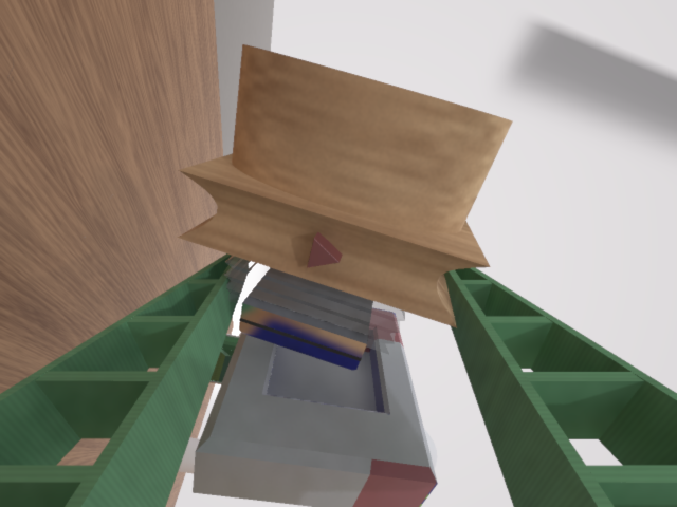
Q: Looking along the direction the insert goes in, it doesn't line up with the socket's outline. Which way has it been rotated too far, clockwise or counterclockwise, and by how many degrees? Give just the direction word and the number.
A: clockwise 11
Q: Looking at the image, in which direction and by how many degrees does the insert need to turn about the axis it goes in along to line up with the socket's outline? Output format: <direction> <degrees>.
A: counterclockwise 11
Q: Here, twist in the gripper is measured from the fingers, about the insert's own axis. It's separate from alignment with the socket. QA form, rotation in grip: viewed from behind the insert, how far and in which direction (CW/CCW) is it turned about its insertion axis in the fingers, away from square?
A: 11° CW
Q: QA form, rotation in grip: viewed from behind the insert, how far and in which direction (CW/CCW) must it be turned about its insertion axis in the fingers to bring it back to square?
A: 11° CCW
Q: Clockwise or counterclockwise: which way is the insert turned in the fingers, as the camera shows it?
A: clockwise
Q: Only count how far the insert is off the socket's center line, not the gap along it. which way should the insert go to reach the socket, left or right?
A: right
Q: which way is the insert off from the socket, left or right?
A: left
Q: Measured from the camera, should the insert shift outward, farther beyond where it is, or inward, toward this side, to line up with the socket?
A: Inward
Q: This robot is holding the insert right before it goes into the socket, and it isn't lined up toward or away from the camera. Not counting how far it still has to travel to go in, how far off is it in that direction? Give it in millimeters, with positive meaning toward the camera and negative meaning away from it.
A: -1.3 mm
